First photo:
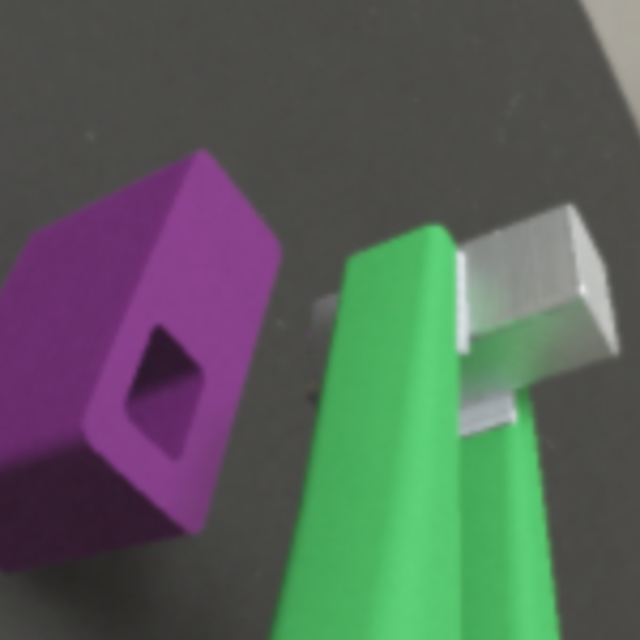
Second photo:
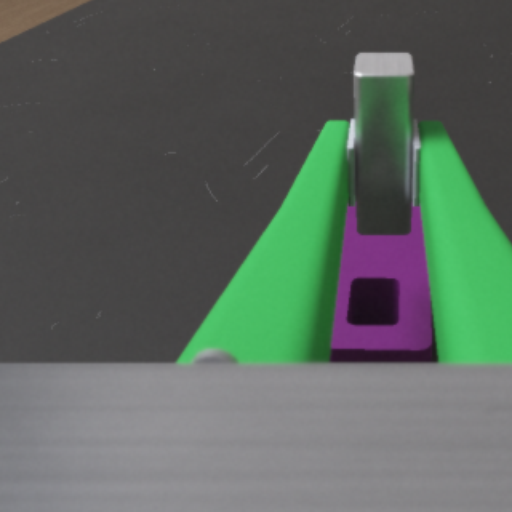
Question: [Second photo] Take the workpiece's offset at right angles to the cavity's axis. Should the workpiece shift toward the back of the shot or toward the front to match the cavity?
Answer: Toward the back
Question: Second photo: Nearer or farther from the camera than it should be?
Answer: nearer
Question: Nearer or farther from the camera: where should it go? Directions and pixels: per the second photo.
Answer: farther
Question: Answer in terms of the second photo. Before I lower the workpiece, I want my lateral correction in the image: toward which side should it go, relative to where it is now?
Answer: The left.
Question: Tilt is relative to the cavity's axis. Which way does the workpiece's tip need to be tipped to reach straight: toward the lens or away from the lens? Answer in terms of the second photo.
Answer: Away from the lens, by 5°.
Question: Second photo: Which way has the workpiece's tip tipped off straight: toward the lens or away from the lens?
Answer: Toward the lens, by 5°.
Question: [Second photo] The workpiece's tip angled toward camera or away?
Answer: toward
